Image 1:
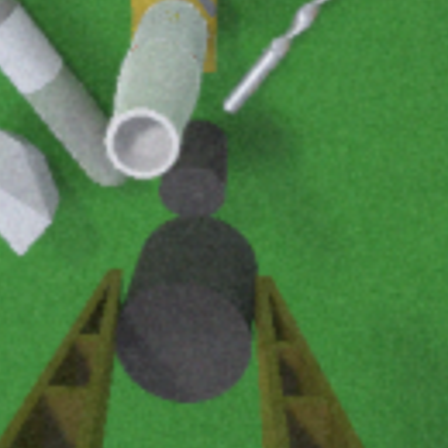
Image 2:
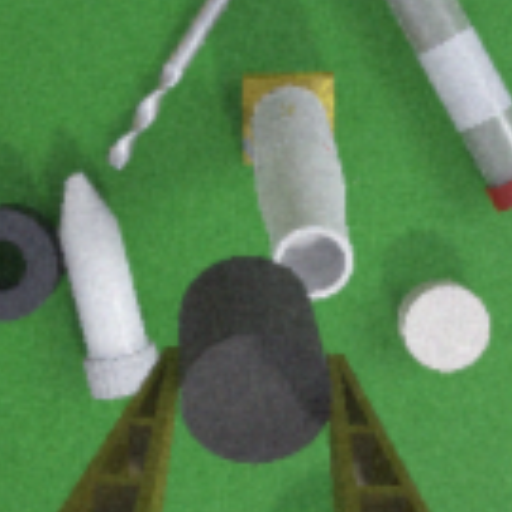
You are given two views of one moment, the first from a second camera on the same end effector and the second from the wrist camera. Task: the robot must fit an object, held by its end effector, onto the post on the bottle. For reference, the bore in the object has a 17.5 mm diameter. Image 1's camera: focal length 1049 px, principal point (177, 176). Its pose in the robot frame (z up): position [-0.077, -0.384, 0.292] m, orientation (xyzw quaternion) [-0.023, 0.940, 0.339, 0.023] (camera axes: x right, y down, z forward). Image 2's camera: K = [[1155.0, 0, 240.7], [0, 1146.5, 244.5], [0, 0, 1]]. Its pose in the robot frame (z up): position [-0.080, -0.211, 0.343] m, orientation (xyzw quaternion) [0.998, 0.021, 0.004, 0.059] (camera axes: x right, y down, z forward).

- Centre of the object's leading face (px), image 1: (197, 268)
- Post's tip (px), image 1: (142, 144)
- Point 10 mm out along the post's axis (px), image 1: (137, 161)
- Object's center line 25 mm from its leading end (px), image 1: (183, 337)
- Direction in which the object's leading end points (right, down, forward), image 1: [0.11, -0.37, 0.92]
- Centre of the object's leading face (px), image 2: (245, 314)
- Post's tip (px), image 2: (313, 263)
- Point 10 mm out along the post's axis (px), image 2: (316, 284)
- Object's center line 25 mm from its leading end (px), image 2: (255, 393)
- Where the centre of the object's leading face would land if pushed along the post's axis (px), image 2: (242, 222)
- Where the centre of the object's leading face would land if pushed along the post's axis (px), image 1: (207, 184)
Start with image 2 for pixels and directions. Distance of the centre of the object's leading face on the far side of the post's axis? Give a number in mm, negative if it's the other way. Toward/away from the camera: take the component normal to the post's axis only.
-10.6
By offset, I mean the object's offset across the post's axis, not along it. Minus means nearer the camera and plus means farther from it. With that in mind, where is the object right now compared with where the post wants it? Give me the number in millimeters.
-10.6 mm
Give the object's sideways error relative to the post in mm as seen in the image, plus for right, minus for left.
-13.3 mm
